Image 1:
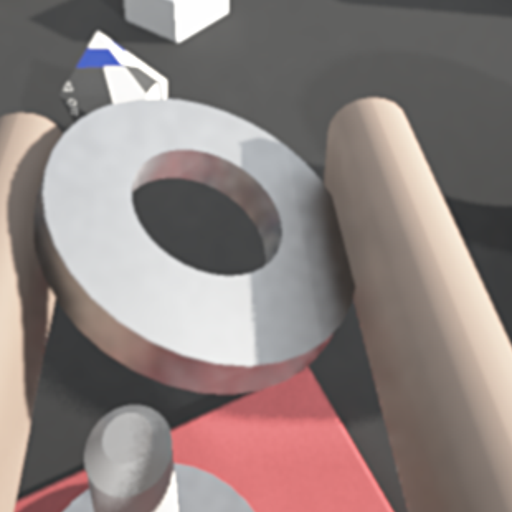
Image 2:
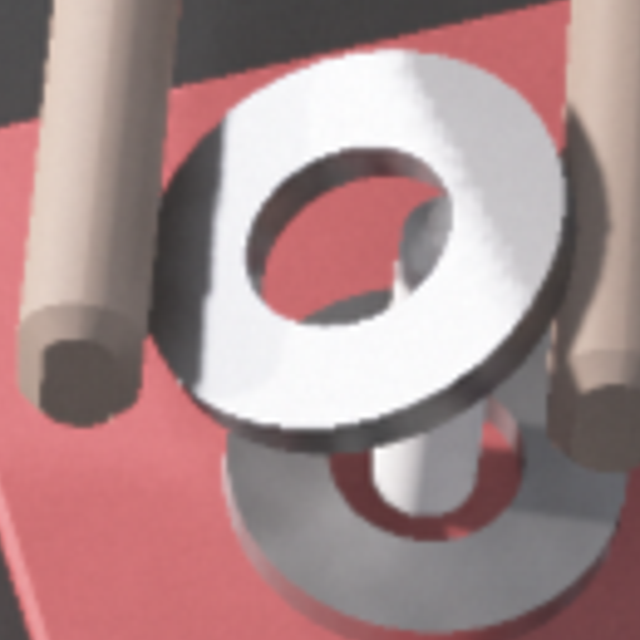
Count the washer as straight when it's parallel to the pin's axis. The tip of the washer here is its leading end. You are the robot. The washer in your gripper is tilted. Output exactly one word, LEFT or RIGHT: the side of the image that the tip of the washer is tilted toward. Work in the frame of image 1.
LEFT

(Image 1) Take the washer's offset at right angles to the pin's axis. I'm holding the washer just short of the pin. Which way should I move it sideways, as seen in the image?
Left.

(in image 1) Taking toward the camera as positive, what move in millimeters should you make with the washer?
11.3 mm

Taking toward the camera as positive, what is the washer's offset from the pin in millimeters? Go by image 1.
-11.3 mm

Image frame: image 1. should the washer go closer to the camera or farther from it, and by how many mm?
closer to the camera, 11.3 mm
